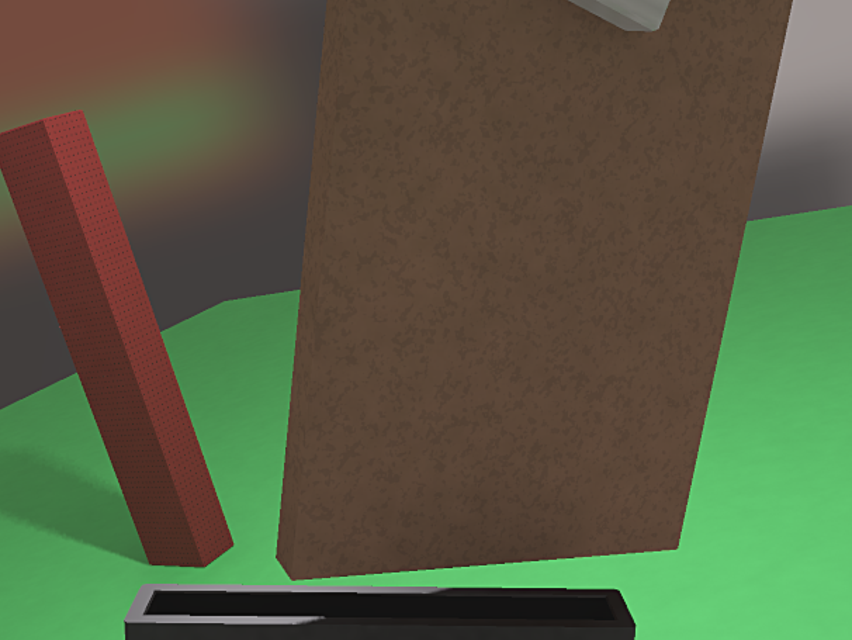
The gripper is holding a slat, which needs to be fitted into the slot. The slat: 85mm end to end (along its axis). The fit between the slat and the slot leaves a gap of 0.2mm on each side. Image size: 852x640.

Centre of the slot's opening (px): [381, 604]
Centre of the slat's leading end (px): [489, 554]
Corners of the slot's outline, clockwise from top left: [155, 591], [605, 596], [615, 619], [144, 614]
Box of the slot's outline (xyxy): [144, 591, 615, 619]
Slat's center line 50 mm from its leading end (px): [548, 170]
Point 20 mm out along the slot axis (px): [383, 451]
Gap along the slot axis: 3 mm
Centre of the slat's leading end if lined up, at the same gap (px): [381, 583]
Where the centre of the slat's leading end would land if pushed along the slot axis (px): [488, 575]

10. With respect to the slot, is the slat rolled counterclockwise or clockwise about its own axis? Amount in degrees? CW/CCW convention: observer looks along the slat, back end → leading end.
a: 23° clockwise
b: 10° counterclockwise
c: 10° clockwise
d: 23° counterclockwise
d

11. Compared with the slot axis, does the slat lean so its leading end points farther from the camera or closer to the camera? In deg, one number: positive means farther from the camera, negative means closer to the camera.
+1

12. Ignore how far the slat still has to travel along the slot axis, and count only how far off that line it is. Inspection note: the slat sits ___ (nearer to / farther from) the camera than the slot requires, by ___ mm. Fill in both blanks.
Farther from, 10 mm

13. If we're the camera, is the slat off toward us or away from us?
away from us

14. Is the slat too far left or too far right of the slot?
right

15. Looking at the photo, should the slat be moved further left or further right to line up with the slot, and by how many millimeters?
Further left, 14 mm

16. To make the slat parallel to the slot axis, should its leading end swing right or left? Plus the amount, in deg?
Right, 6°

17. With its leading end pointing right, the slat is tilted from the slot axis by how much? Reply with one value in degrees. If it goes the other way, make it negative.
-6
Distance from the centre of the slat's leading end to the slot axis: 17 mm
